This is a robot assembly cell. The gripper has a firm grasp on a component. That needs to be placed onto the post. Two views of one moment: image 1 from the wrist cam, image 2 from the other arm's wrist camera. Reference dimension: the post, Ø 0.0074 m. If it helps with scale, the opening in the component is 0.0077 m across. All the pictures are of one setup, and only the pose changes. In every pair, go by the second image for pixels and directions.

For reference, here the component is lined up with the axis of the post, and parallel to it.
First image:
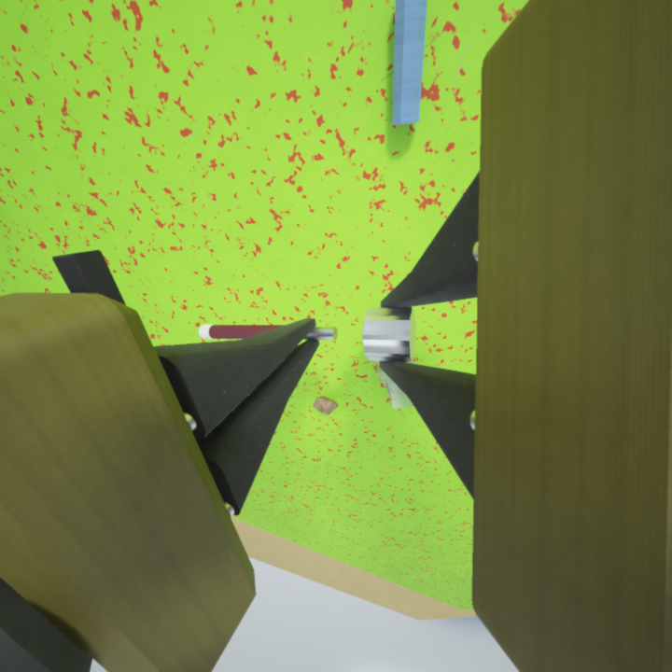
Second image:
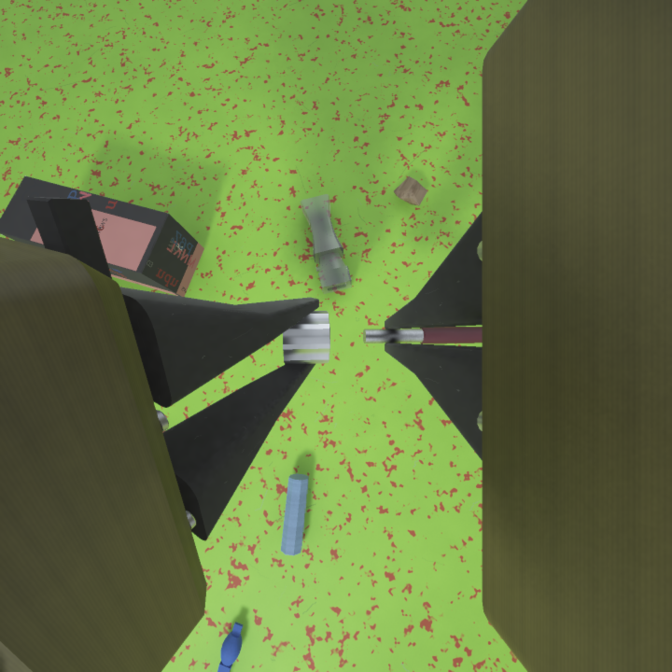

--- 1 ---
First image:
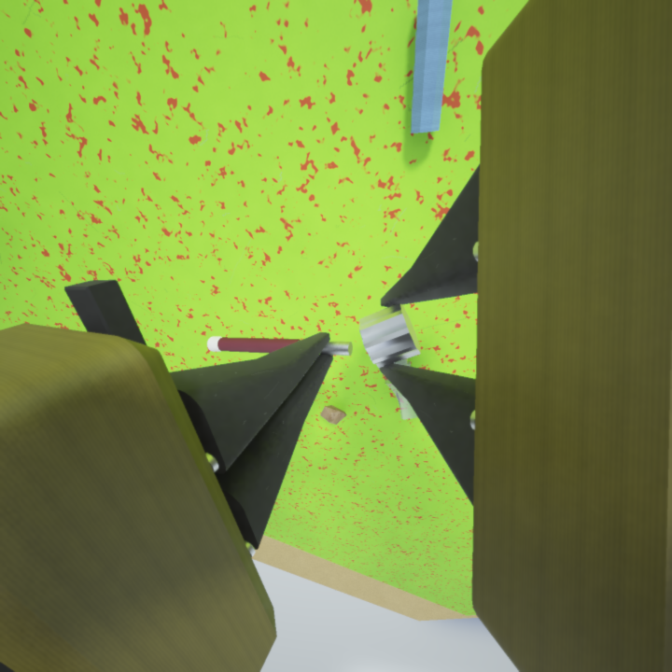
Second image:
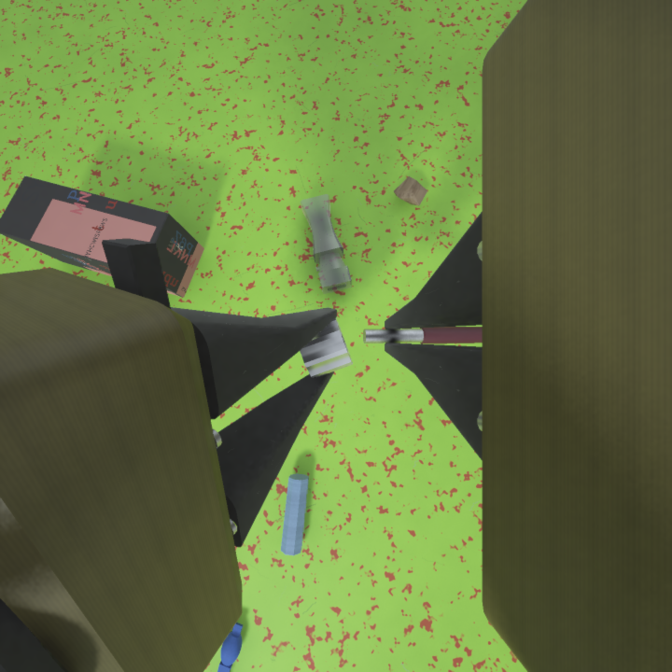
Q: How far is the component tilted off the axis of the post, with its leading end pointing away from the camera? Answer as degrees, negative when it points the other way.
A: -9.9
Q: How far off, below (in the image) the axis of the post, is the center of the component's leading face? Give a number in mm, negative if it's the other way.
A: 1.9
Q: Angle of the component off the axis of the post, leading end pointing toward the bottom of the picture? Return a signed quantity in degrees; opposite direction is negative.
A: -19.4
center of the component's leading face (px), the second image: (344, 340)
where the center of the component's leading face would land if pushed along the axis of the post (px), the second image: (363, 340)

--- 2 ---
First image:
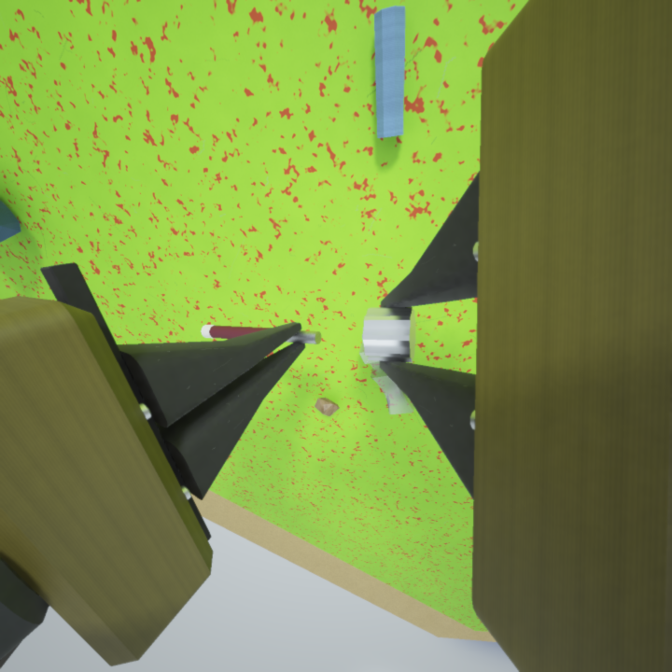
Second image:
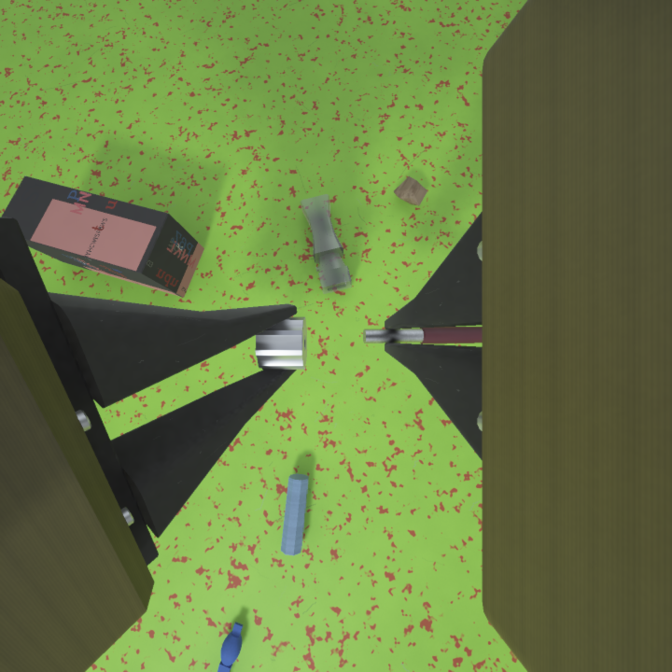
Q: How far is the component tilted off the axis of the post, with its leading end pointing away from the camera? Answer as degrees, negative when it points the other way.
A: -6.1
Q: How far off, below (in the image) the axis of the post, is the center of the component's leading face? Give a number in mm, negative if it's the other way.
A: 3.0
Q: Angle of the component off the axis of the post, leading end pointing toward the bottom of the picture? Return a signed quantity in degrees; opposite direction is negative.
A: 0.9
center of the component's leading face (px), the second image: (305, 343)
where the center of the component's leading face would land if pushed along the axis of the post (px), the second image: (363, 342)

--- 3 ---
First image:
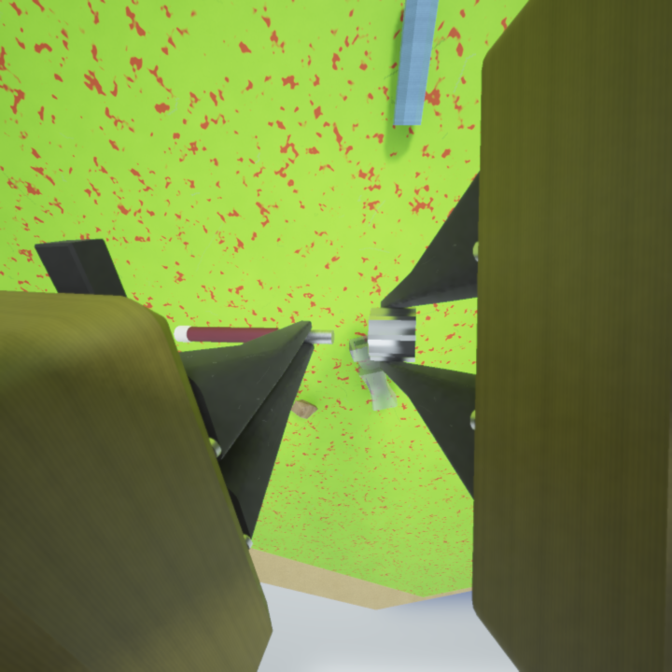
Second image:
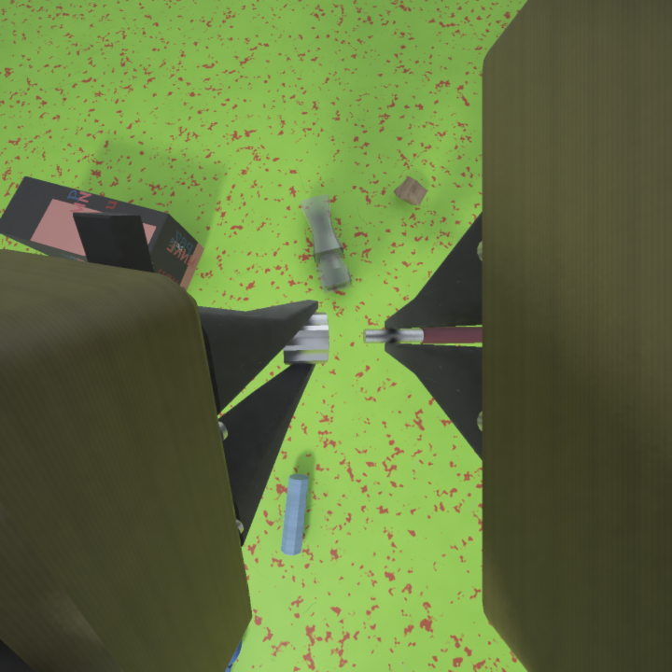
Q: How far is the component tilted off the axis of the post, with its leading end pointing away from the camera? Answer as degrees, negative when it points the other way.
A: 1.1
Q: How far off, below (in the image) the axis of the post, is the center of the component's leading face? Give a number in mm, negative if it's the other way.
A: 0.5
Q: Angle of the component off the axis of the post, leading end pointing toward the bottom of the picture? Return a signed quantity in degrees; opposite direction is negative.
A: -0.5
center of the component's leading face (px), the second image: (326, 337)
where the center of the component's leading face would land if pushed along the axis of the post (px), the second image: (362, 337)

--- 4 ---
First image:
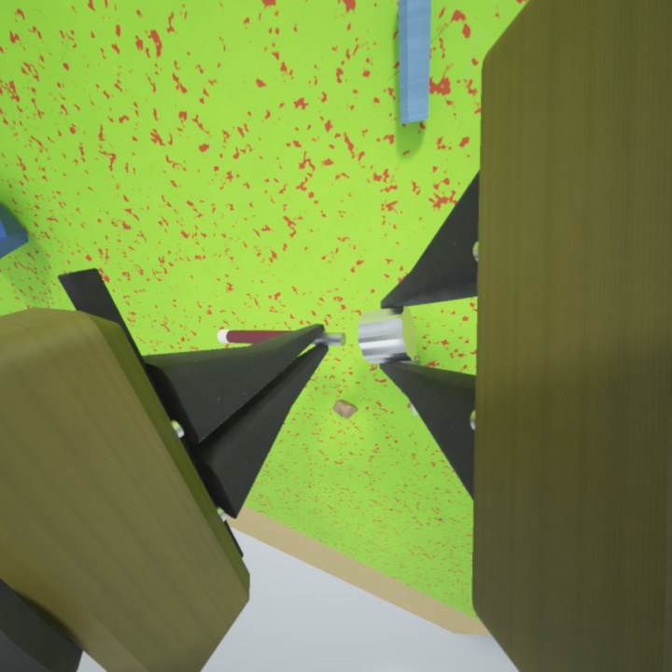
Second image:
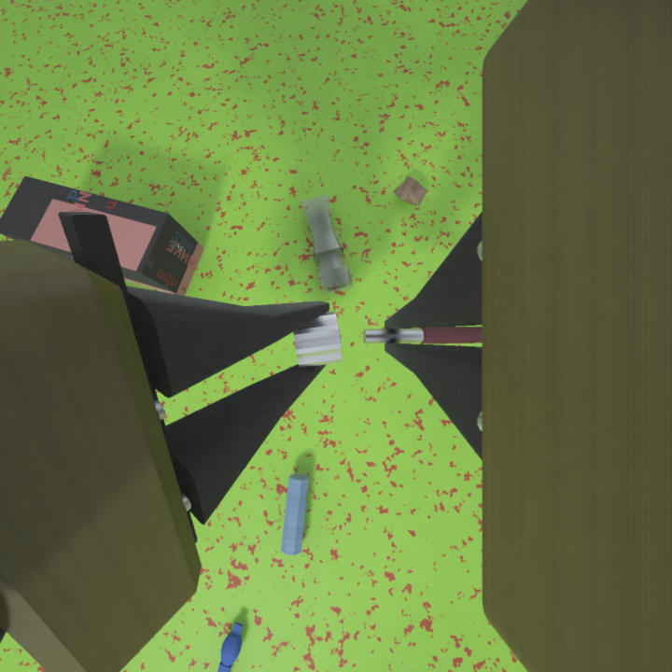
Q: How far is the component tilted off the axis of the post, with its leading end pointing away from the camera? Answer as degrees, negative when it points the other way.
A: -2.8
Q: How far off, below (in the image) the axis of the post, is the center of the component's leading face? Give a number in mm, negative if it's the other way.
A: -0.1
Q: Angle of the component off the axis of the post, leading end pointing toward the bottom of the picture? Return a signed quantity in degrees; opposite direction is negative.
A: -7.1
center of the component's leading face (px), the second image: (338, 336)
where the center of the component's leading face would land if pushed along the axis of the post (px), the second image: (363, 336)
